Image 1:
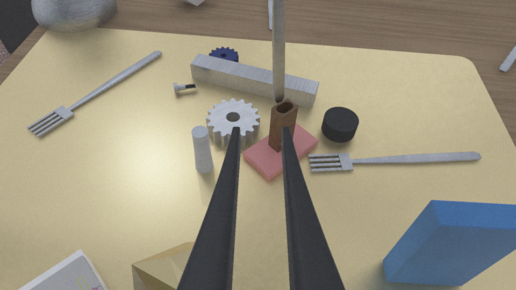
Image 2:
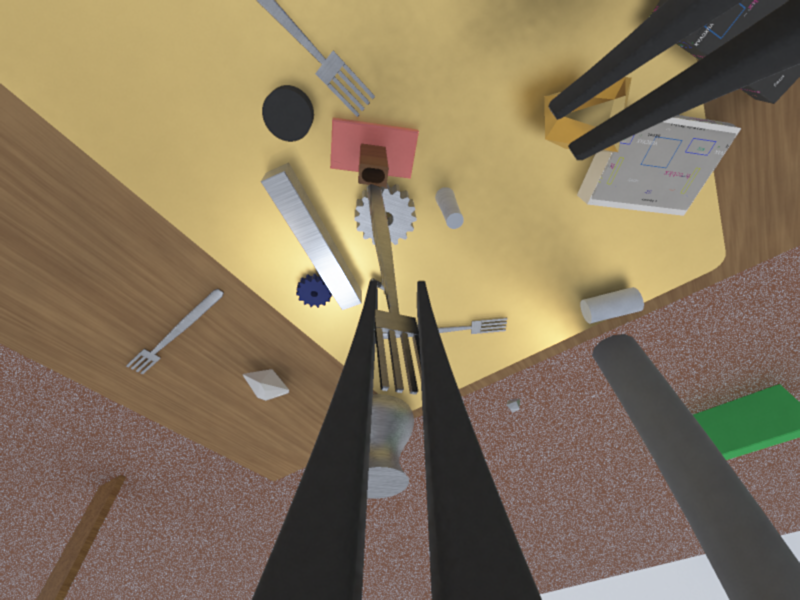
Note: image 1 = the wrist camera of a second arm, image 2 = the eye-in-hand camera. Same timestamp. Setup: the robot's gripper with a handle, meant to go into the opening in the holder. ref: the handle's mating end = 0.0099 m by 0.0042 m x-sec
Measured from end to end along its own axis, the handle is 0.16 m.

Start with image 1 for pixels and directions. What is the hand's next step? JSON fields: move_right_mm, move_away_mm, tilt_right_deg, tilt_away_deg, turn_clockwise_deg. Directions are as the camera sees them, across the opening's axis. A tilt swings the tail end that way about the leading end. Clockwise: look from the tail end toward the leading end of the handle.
{"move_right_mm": 5.3, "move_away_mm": -3.4, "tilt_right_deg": 5, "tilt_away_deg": 0, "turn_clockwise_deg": -13}
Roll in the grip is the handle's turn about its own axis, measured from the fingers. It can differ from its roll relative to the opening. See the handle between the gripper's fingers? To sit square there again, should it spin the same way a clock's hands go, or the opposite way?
It should spin the opposite way to a clock's hands, by 22°.
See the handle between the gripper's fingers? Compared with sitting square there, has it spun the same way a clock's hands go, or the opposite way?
It has spun the same way as a clock's hands, by 22°.
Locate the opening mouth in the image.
(284, 107)
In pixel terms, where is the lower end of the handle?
(279, 101)
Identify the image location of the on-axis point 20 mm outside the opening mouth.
(287, 88)
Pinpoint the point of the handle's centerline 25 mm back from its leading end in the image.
(278, 77)
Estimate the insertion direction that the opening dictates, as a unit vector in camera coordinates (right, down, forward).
[-0.03, 0.64, 0.77]
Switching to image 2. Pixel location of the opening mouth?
(373, 175)
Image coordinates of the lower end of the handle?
(373, 186)
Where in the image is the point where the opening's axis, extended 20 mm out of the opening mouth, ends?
(373, 187)
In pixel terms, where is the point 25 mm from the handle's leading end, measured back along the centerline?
(376, 204)
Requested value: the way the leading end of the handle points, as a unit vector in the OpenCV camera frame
[-0.11, -0.66, 0.74]
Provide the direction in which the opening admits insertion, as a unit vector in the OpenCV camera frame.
[-0.06, -0.61, 0.79]
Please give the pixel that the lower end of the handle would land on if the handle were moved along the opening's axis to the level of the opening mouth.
(373, 185)
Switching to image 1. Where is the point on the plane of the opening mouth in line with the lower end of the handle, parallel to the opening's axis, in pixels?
(278, 103)
